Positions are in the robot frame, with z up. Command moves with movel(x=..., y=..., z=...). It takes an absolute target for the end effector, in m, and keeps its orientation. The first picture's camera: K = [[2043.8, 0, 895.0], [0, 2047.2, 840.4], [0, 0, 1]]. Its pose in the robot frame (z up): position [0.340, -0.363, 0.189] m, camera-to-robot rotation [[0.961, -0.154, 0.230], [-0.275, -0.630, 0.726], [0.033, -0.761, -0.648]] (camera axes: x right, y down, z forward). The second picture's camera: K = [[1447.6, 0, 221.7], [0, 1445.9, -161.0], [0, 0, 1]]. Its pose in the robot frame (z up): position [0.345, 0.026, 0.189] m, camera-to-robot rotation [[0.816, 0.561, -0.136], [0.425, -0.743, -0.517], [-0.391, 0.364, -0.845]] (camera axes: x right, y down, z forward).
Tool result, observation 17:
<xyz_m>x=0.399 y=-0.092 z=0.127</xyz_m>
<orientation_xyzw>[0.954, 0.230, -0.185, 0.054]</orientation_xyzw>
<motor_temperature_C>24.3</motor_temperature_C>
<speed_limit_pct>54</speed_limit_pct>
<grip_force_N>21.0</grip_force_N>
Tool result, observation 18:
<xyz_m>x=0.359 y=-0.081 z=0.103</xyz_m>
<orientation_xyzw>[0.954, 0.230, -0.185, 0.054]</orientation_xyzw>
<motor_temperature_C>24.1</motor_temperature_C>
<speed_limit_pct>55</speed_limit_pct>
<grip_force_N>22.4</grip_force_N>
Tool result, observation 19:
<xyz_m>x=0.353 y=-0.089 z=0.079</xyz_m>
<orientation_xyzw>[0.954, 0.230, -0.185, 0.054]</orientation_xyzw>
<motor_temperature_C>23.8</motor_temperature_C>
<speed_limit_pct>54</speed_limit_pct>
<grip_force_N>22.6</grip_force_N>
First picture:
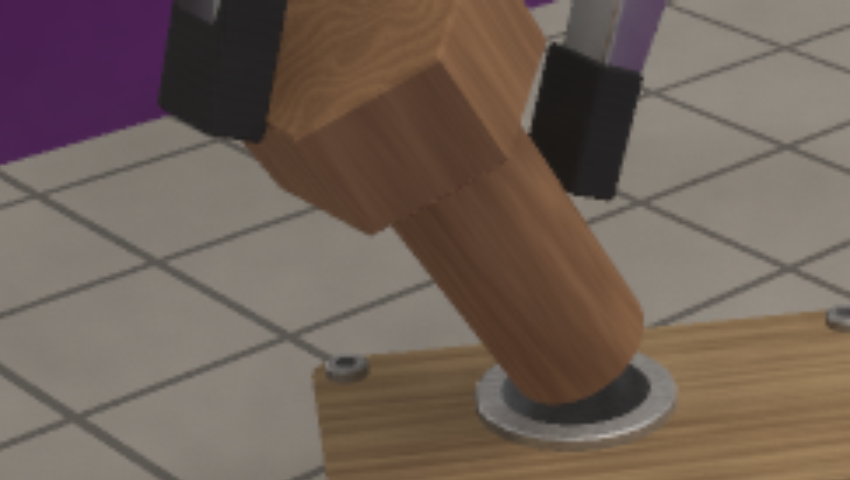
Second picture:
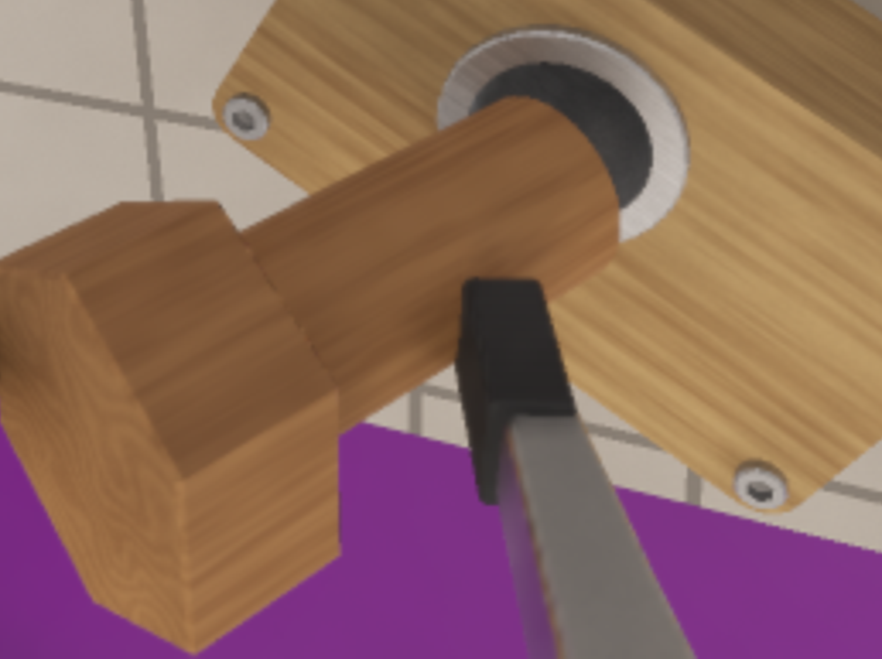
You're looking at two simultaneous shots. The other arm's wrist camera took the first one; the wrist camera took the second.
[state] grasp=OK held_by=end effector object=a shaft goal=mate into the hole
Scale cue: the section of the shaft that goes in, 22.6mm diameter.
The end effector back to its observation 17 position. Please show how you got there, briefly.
Now at x=0.353 y=-0.089 z=0.079
Move by x=0.046 y=-0.003 z=0.048
x: 0.353 + 0.046 = 0.399
y: -0.089 - 0.003 = -0.092
z: 0.079 + 0.048 = 0.127
=> movel(x=0.399, y=-0.092, z=0.127)
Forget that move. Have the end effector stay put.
movel(x=0.353, y=-0.089, z=0.079)
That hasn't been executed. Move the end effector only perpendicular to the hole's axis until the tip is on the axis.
movel(x=0.352, y=-0.088, z=0.079)
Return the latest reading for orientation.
[0.954, 0.230, -0.185, 0.054]
